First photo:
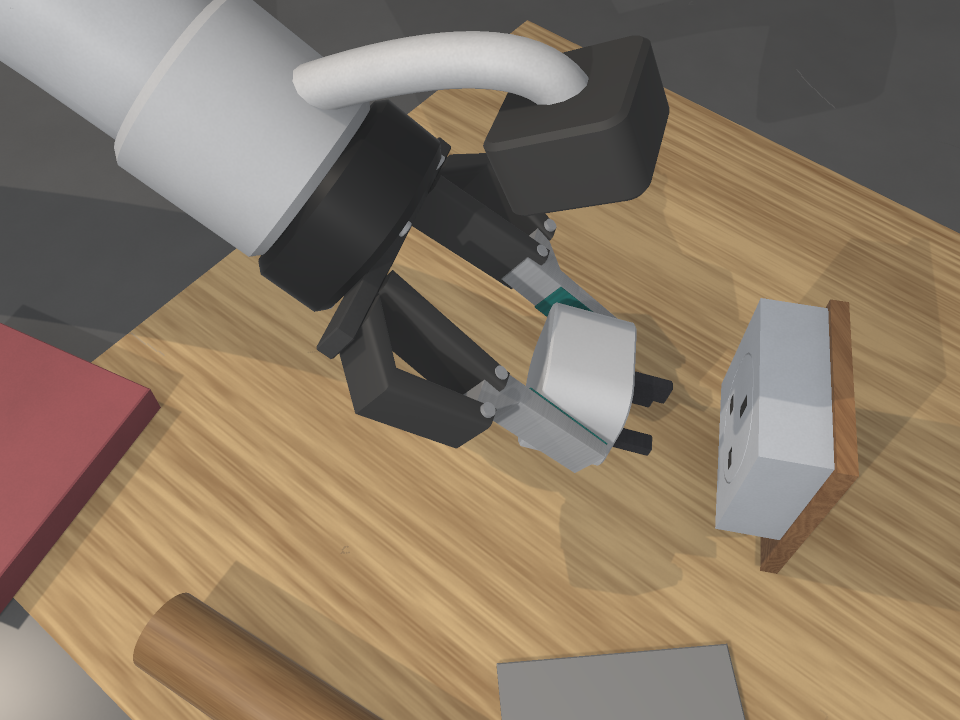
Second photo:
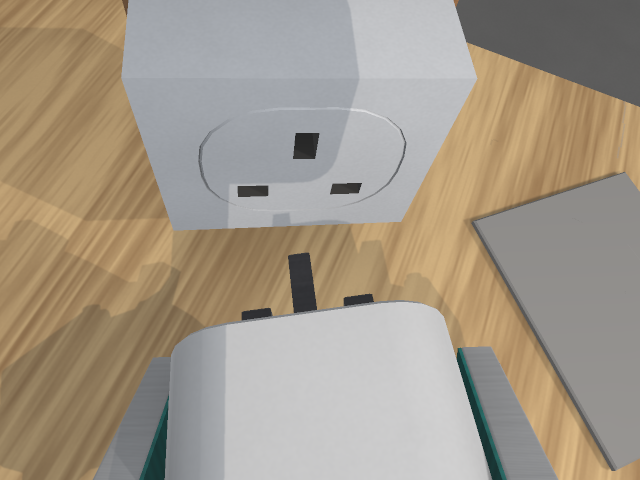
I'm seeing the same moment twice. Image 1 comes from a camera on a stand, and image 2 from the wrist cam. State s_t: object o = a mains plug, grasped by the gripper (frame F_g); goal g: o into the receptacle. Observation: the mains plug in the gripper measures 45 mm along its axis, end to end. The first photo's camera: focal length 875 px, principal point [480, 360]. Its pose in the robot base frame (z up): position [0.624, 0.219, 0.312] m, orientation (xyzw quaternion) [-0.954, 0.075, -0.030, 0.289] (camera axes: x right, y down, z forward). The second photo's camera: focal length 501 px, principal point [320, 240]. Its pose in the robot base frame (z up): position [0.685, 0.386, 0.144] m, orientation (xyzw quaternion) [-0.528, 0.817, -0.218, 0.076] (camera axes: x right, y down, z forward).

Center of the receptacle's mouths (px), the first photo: [737, 417]
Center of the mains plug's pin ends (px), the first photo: [660, 405]
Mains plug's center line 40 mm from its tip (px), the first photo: [551, 377]
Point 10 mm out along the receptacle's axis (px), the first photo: [708, 412]
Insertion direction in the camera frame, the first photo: [0.98, 0.16, -0.09]
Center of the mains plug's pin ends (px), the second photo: [303, 283]
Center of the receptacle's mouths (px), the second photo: [303, 167]
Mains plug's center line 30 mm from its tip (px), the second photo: [322, 436]
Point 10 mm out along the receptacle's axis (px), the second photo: [307, 206]
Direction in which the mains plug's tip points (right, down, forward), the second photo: [-0.12, -0.81, 0.58]
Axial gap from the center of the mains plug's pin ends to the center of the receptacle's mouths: 26 mm
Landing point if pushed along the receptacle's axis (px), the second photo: [294, 175]
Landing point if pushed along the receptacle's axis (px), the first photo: [735, 418]

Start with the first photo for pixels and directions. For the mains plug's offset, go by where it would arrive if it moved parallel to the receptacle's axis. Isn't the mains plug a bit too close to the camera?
No

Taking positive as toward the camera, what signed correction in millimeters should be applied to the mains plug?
+4 mm

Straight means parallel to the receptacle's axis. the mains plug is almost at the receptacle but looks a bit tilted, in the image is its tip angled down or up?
its tip is angled down.

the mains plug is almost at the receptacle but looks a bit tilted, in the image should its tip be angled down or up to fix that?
its tip should be angled up.

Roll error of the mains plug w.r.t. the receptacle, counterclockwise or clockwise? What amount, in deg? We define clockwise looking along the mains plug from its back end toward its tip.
Counterclockwise, 8°

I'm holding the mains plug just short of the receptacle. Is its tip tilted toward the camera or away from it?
Away from the camera.

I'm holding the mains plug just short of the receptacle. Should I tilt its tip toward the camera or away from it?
Toward the camera.

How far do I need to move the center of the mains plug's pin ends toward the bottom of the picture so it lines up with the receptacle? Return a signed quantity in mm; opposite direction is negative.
0

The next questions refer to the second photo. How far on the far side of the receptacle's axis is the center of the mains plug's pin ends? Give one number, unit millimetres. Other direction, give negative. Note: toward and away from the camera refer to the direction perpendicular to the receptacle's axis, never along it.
3

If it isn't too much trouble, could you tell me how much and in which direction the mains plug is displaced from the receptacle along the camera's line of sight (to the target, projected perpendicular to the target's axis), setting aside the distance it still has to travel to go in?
3 mm away from the camera

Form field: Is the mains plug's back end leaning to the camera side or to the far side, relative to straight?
The back end leans 10° to the camera side.

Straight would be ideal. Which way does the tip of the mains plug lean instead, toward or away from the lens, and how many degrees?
Away from the lens, 10°
